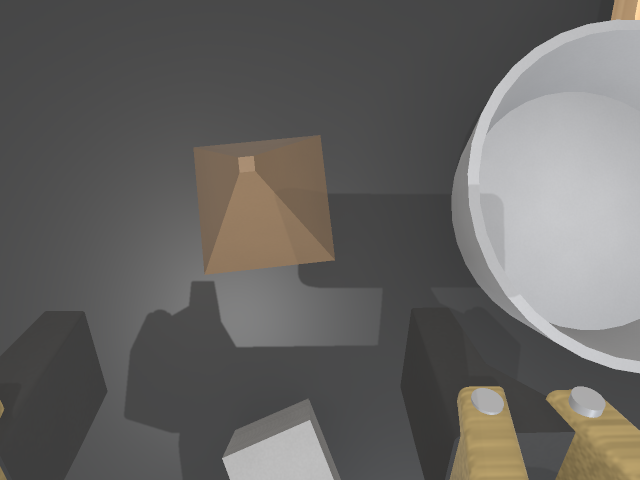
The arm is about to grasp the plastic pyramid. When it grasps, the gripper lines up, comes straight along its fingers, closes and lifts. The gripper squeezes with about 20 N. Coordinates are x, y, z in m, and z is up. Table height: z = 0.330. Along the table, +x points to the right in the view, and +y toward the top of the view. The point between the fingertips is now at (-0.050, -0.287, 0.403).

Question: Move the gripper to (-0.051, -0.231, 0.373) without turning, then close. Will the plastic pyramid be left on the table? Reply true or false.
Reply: false

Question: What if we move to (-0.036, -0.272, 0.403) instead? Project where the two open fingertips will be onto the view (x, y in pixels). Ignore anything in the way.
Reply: (168, 281) and (466, 279)

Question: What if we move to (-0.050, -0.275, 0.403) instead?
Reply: (99, 296) and (404, 293)

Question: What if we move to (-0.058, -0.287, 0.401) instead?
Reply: (63, 353) and (367, 349)

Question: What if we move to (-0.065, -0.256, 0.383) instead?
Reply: (81, 220) and (330, 220)
